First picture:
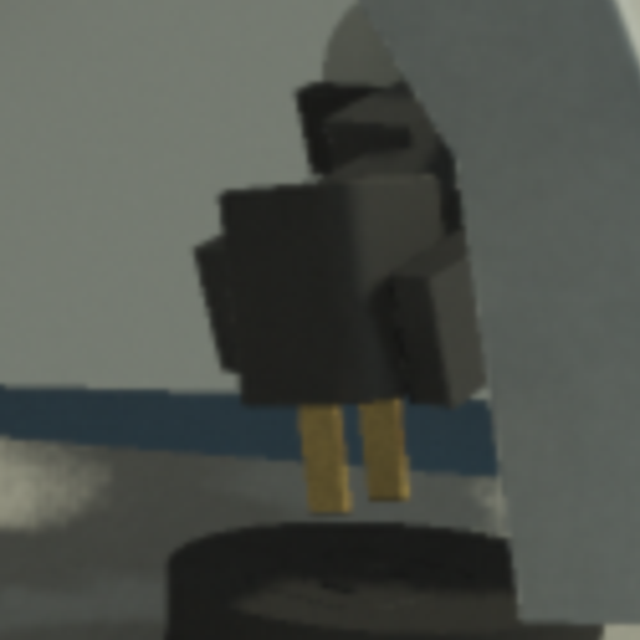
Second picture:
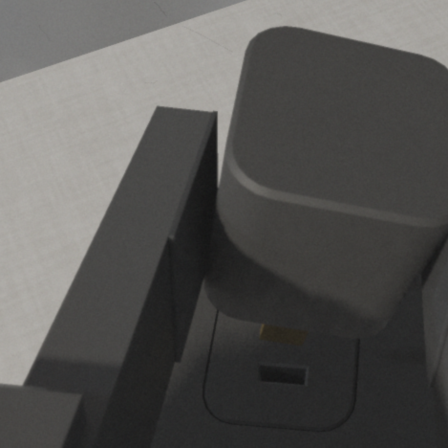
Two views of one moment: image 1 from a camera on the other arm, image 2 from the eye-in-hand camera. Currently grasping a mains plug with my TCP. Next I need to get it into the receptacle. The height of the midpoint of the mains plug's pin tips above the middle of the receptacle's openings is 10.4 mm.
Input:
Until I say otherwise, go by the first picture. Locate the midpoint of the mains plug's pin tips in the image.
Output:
(360, 508)
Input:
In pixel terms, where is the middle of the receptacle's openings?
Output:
(362, 579)
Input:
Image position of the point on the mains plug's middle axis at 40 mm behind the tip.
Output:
(330, 212)
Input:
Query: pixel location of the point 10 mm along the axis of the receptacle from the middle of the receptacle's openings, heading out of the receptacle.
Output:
(365, 509)
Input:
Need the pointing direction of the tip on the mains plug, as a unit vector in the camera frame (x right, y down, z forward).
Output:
[0.08, 0.97, 0.24]
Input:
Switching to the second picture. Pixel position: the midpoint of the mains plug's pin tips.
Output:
(285, 299)
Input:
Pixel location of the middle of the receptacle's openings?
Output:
(286, 335)
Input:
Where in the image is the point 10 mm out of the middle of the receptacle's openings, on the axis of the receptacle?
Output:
(285, 308)
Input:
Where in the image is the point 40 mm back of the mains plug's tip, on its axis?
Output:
(346, 138)
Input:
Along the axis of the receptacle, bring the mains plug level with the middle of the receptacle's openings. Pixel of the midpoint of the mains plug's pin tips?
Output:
(286, 328)
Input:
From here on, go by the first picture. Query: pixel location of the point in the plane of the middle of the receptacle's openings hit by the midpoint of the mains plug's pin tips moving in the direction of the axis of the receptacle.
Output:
(356, 580)
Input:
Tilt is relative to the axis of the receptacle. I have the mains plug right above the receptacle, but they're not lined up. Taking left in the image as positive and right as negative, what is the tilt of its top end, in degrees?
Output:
8°
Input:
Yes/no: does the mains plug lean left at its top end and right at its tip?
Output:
yes
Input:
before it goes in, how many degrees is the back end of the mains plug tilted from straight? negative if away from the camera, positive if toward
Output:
-6°
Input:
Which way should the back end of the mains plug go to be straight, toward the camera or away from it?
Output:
Toward the camera, by 6°.
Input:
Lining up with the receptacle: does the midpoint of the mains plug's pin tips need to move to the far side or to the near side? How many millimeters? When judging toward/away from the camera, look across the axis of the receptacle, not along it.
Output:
far side, 1.1 mm
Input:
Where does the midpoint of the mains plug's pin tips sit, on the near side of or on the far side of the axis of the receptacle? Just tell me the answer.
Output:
near side
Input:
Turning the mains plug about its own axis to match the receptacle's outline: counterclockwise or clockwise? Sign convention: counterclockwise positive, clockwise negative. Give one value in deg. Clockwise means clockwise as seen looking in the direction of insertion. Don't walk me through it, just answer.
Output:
0
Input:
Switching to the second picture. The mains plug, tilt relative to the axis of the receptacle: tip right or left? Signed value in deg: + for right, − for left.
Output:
-10
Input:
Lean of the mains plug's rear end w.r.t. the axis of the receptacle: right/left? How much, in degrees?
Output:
right, 10°
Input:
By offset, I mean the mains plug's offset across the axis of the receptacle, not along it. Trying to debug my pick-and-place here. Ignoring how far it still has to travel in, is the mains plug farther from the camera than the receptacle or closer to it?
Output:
Farther
